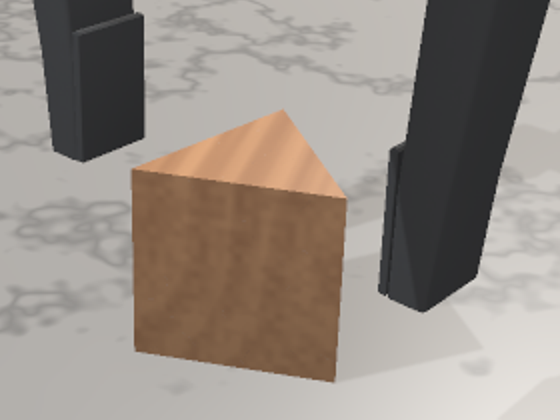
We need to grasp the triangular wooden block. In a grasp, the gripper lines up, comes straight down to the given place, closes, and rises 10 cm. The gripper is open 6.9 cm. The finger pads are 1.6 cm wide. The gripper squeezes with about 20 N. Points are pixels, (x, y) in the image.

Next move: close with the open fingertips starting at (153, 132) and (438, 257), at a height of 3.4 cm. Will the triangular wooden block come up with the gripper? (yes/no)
yes
